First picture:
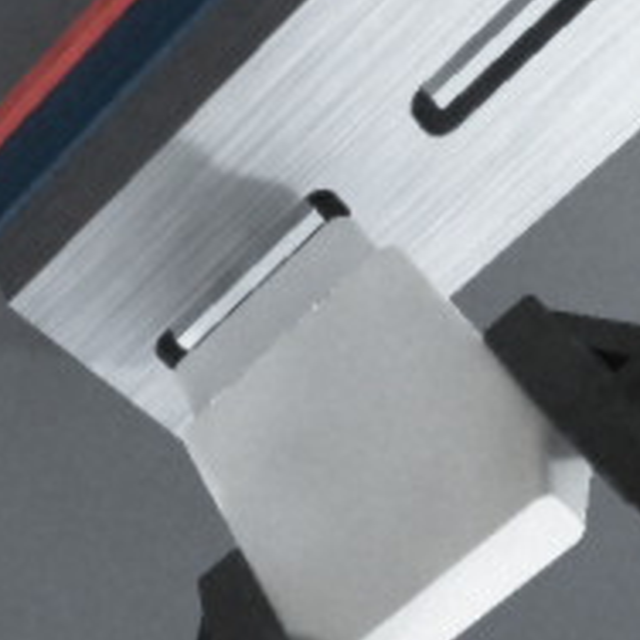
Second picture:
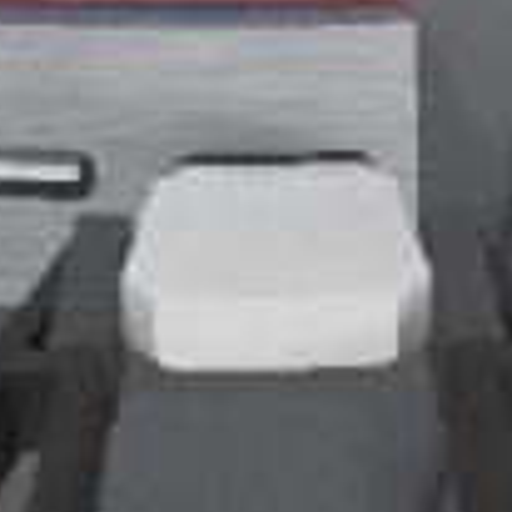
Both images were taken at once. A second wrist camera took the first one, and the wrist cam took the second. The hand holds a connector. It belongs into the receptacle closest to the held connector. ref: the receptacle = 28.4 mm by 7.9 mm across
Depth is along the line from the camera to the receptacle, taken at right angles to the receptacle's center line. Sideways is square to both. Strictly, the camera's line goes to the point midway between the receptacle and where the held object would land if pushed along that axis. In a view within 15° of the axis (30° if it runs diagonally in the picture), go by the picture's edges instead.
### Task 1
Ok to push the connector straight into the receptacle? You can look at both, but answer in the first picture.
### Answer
Yes. It's lined up and straight, so slide it straight in.
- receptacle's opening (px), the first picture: [251, 285]
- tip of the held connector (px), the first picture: [269, 310]
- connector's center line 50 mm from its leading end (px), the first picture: [456, 582]
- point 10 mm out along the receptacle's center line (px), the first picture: [280, 327]
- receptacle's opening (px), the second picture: [274, 178]
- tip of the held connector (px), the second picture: [274, 189]
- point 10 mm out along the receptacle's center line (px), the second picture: [275, 198]
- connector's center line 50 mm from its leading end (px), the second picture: [276, 327]
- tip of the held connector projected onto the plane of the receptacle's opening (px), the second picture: [274, 177]
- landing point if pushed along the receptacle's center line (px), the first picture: [252, 285]
